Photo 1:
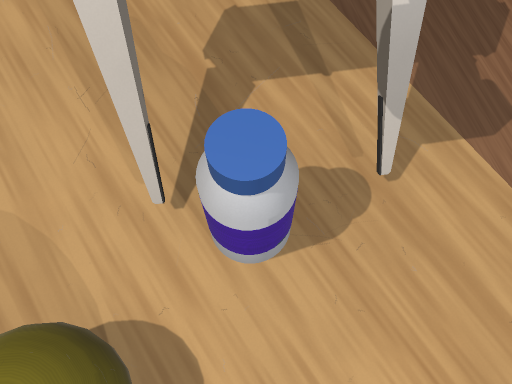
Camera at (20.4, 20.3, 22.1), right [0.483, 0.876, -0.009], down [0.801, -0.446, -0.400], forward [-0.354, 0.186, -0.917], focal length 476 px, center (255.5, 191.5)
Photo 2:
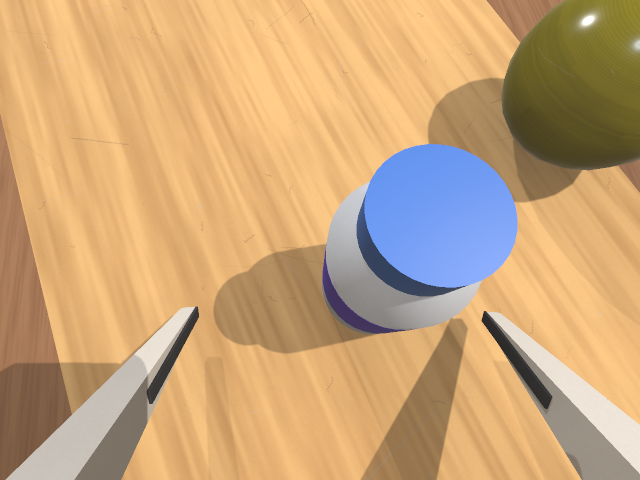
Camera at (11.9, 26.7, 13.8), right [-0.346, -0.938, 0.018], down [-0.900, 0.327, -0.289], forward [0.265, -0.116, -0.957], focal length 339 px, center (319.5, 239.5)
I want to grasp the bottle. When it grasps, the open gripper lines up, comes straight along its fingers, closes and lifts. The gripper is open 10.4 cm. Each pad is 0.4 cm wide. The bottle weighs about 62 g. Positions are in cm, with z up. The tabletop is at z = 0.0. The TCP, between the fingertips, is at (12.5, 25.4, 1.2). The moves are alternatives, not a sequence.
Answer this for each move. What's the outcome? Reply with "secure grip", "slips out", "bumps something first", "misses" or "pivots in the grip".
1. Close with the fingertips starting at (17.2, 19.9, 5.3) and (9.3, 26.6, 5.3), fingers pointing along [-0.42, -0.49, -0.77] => secure grip
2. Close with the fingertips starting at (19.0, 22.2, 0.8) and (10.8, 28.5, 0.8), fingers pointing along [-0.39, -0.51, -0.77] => misses
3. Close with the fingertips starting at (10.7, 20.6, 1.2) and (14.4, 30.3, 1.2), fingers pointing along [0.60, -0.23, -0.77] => slips out
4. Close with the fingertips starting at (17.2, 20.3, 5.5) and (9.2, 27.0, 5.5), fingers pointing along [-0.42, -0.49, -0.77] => secure grip
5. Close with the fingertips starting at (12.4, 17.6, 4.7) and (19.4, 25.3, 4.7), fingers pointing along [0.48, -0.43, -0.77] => secure grip
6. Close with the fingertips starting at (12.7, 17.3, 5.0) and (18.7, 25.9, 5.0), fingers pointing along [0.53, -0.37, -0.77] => secure grip
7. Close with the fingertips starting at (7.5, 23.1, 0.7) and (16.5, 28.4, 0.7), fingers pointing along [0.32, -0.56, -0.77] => misses
